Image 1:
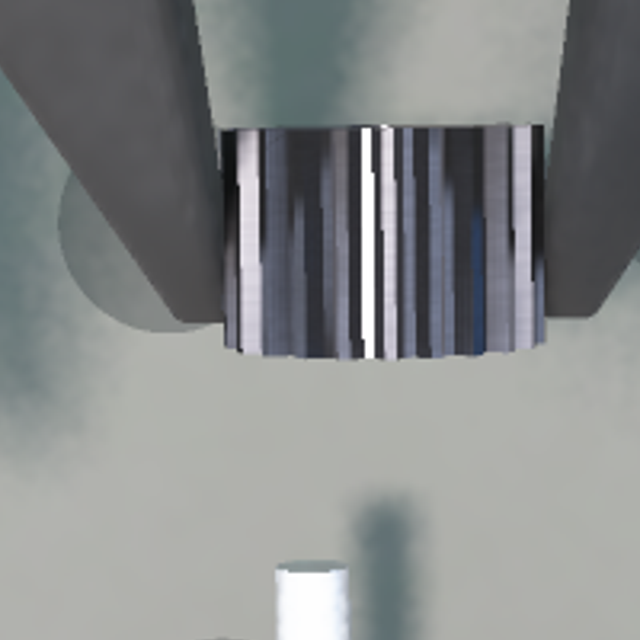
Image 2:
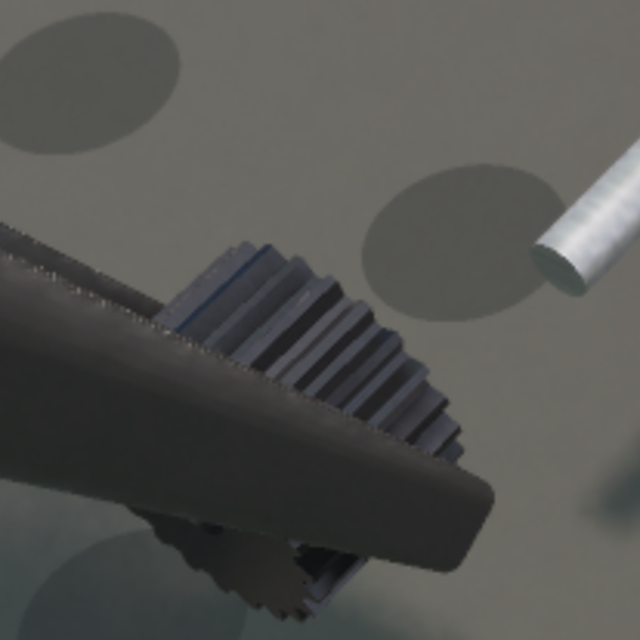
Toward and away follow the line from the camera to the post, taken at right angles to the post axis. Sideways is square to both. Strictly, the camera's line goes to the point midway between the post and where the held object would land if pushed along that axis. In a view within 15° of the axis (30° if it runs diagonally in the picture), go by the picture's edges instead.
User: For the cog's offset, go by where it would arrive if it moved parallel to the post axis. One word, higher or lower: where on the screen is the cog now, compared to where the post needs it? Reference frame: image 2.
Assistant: higher
